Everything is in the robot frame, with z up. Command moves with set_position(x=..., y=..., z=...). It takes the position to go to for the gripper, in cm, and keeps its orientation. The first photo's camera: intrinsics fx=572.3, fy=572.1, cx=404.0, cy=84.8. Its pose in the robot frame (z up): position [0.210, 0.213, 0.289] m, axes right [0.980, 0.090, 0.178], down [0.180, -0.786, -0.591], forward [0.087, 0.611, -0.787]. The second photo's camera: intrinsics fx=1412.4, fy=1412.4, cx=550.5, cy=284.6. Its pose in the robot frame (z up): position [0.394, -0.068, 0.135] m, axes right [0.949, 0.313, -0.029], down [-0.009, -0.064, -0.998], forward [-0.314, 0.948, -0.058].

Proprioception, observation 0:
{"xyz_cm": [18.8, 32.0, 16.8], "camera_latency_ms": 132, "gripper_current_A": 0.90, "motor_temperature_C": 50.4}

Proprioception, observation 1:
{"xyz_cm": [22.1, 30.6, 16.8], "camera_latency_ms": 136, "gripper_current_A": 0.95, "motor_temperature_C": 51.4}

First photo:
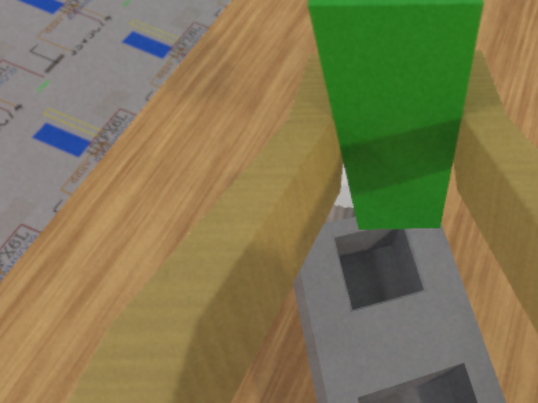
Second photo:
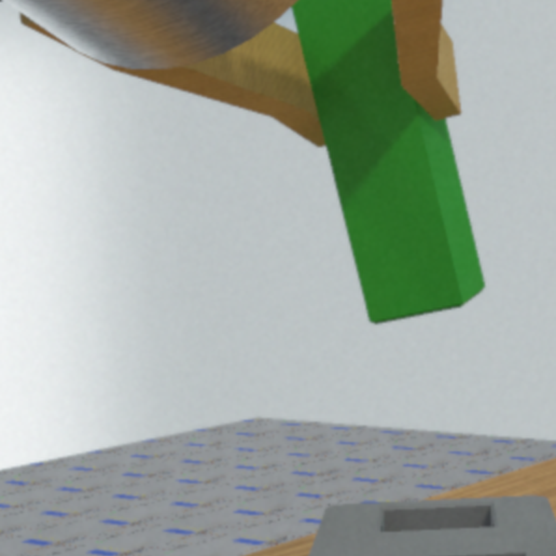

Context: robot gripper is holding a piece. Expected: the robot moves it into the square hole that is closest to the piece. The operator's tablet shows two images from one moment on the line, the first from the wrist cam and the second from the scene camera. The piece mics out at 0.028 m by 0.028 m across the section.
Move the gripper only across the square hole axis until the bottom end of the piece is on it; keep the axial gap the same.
set_position(x=22.3, y=30.1, z=16.8)
